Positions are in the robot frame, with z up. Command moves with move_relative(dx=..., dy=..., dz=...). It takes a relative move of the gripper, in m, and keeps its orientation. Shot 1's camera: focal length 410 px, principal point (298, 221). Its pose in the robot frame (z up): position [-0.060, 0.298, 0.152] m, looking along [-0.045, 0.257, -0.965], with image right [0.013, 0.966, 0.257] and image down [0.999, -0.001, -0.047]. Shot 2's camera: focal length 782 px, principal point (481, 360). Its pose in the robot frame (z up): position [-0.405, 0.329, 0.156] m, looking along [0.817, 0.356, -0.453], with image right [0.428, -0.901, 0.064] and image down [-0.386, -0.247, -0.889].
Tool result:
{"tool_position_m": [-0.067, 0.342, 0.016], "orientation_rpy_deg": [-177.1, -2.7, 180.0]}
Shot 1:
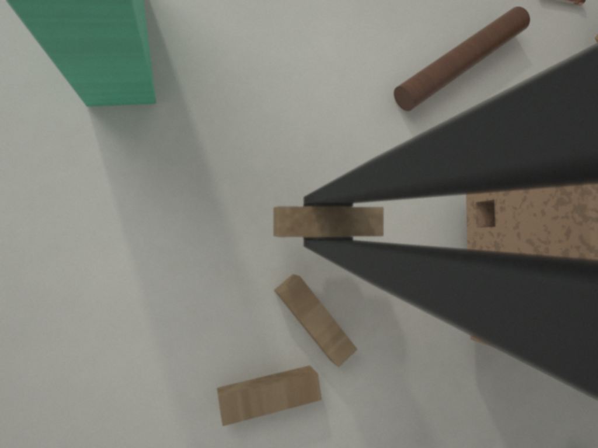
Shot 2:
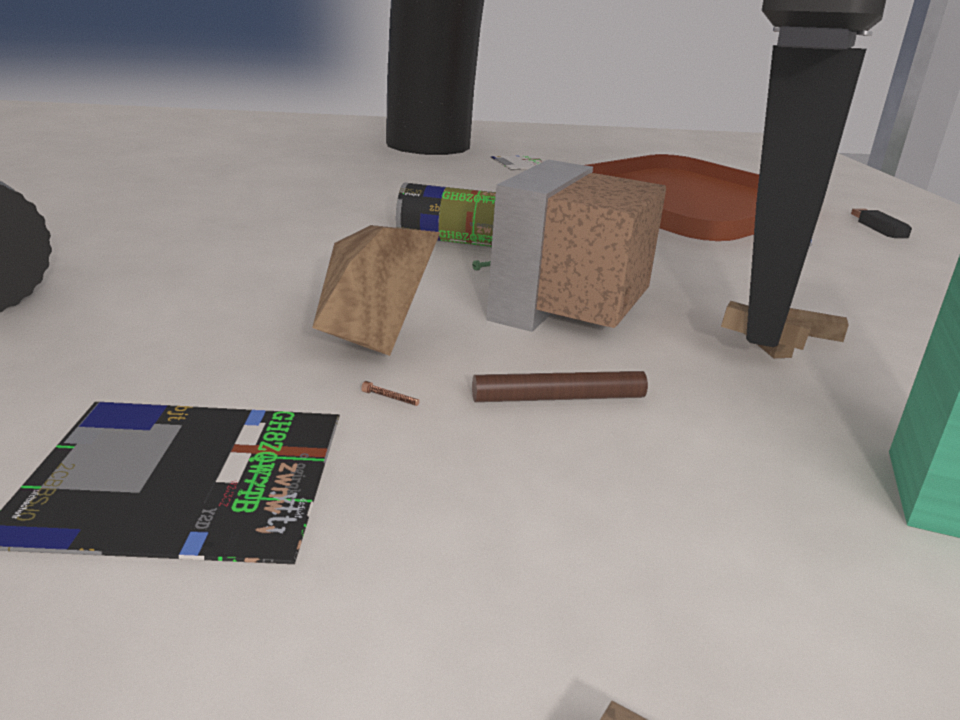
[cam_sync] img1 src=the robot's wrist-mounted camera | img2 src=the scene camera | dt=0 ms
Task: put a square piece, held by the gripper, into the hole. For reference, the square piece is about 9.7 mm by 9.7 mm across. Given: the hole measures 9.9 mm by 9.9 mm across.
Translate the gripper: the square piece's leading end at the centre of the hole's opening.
move_relative(dx=-0.003, dy=0.044, dz=-0.001)
